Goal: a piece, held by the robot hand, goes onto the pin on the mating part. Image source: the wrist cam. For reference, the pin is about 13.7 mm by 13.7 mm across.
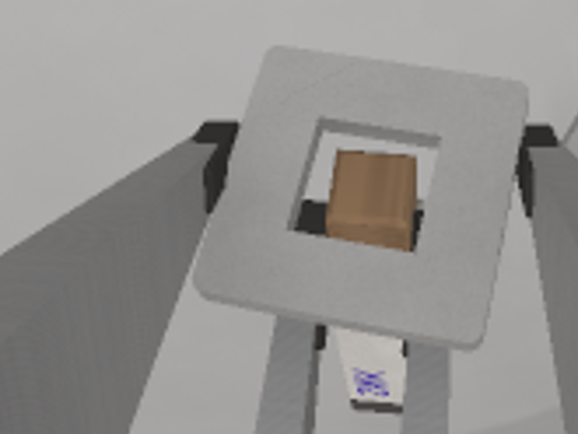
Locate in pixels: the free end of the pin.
[371, 184]
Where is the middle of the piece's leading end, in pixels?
[367, 195]
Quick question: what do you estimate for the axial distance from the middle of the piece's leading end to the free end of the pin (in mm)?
2.3 mm
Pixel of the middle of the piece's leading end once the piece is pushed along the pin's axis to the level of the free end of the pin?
[368, 202]
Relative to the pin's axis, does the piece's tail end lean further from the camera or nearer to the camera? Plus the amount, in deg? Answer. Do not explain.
Nearer, 2 degrees
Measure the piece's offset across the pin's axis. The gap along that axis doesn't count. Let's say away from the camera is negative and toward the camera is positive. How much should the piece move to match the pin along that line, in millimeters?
-3.2 mm
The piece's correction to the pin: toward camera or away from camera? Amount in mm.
Away from camera, 3.2 mm.
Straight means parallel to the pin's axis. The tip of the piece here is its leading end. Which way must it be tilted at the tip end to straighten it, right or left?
left
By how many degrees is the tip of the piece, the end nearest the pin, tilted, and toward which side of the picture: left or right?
3° to the right
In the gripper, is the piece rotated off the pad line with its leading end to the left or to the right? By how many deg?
Hard to tell from this view: somewhere between 5 degrees left and 23 degrees right. I'd look again from closer, or from another side.
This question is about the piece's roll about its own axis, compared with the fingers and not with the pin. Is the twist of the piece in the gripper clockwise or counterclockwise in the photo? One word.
clockwise
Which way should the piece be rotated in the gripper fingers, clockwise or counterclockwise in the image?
Counterclockwise
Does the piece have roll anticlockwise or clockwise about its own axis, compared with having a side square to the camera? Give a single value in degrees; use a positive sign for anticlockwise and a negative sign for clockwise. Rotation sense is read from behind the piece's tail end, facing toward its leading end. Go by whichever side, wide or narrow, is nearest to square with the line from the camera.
-26
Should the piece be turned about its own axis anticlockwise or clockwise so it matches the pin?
Anticlockwise
